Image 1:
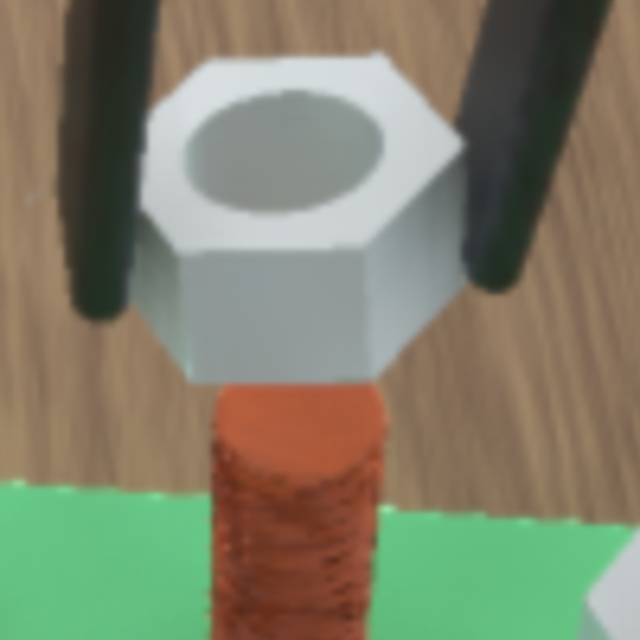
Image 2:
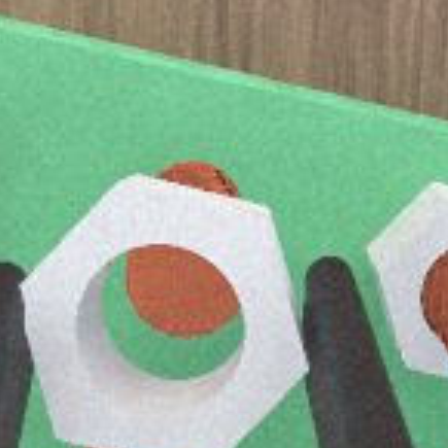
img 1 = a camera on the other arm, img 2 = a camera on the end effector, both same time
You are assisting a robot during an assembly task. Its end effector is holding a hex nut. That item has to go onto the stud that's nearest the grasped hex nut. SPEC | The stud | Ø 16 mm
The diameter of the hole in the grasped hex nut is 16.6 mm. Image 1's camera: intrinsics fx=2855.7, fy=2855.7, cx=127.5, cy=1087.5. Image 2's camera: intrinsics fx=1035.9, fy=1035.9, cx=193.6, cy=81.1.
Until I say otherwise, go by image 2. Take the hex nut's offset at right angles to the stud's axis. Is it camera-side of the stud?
Yes.
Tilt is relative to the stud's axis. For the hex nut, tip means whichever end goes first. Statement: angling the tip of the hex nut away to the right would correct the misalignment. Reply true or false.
false
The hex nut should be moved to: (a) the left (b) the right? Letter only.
b
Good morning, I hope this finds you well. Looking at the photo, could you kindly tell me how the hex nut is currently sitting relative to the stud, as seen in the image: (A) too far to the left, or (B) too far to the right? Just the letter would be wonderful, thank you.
A
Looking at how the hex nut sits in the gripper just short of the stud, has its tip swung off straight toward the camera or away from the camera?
Its tip has swung 8° away from the camera.
